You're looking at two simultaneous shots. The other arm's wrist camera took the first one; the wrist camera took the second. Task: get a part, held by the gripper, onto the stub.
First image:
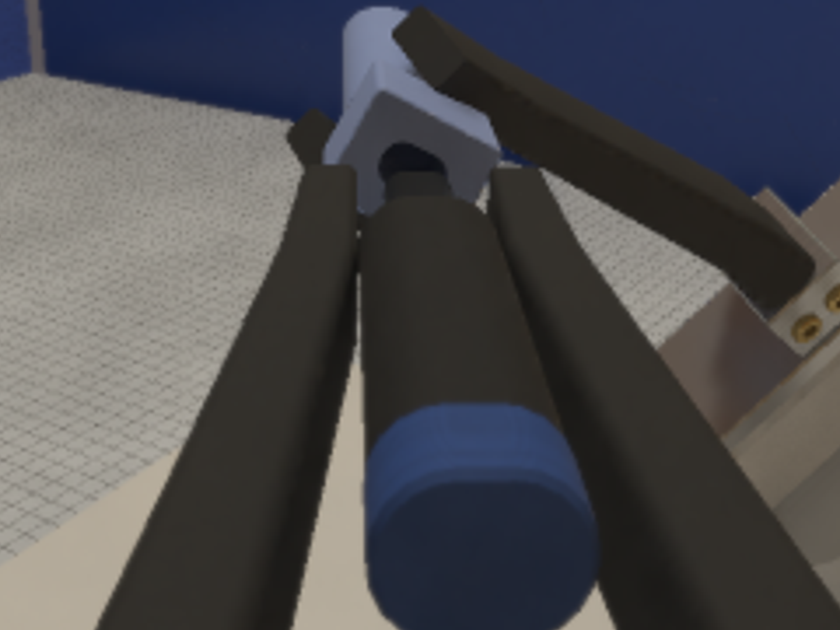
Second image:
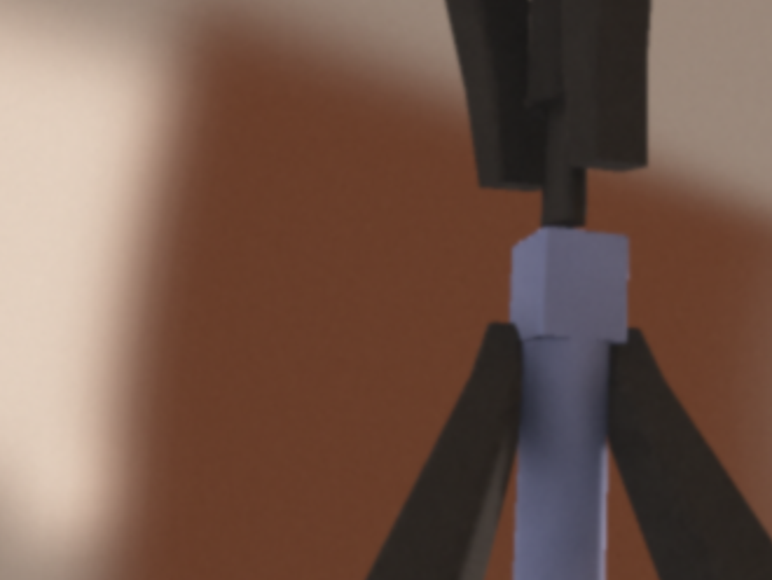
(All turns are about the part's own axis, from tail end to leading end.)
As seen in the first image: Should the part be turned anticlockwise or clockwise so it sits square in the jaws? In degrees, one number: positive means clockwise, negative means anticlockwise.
17
